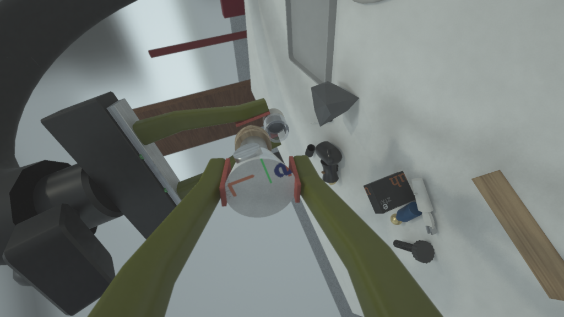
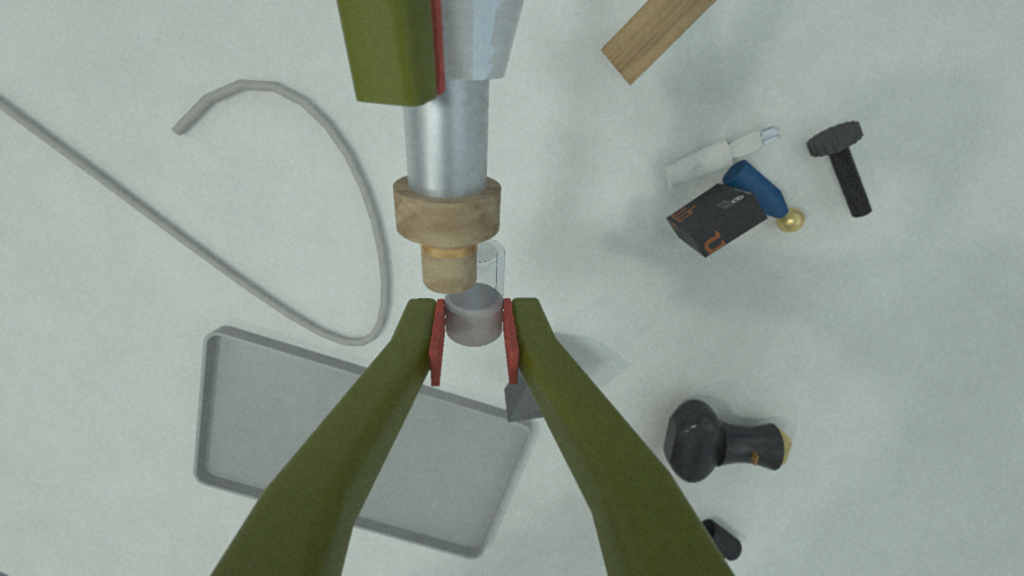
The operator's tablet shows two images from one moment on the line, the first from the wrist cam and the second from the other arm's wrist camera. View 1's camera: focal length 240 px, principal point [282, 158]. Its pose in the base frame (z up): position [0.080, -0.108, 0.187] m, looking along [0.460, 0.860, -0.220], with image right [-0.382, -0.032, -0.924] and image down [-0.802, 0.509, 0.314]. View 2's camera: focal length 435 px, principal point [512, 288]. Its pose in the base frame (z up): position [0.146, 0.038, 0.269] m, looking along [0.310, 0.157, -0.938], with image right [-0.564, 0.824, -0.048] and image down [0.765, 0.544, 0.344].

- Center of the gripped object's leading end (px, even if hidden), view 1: [250, 133]
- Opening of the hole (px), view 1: [277, 131]
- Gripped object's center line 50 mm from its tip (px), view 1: [256, 166]
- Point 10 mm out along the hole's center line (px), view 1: [278, 136]
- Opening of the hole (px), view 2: [473, 249]
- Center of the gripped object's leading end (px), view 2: [449, 281]
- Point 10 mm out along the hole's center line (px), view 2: [473, 219]
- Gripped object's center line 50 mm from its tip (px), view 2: [445, 67]
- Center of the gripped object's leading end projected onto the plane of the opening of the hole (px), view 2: [450, 284]
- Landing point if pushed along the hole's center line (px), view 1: [250, 132]
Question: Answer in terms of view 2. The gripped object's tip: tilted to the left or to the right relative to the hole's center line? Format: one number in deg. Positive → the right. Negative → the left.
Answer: -0.9
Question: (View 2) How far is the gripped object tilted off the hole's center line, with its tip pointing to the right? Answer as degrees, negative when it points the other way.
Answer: -0.9
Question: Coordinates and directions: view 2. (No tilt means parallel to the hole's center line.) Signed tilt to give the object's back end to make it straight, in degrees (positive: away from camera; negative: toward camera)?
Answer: -2.7°
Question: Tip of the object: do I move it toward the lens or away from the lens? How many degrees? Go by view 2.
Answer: Away from the lens, 2.7°
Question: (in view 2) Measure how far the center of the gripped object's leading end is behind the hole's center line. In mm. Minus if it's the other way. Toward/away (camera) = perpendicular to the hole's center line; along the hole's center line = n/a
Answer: -19.3
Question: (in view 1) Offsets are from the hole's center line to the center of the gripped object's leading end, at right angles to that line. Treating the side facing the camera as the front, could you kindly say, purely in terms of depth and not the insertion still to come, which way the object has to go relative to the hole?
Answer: Toward the back
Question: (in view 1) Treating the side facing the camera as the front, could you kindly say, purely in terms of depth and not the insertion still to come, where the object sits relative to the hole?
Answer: In front of it
